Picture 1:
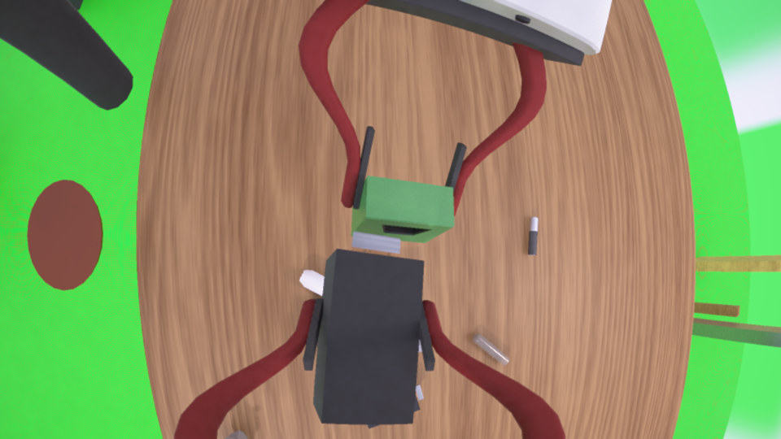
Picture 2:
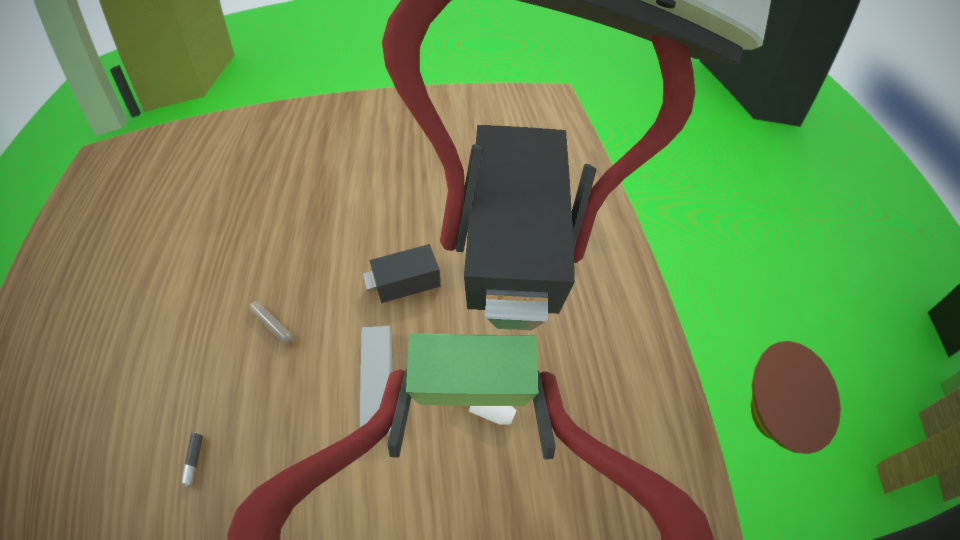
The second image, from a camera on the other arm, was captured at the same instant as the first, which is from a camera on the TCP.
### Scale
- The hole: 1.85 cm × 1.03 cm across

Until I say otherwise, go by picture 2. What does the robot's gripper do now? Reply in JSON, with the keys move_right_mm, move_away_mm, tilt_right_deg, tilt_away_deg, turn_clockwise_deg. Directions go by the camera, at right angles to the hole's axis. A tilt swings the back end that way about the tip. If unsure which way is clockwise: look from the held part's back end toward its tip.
{"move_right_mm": -12.8, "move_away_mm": 3.7, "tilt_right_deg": -3, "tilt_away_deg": -1, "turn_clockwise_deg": -1}
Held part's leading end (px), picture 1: x=373, y=237
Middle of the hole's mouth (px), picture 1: x=402, y=230
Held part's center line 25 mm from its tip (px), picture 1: x=367, y=306
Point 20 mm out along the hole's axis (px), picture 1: x=402, y=282
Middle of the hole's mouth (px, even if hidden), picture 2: x=471, y=344
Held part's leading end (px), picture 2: x=515, y=324
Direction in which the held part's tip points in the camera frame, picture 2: [-0.06, 0.90, -0.42]
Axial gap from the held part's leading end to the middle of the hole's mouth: 4.9 mm
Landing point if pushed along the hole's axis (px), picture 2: x=515, y=341
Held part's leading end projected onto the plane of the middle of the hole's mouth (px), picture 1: x=374, y=224

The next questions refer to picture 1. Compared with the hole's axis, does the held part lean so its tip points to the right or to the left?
Right

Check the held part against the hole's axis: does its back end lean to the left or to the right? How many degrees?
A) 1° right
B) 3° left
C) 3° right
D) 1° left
B
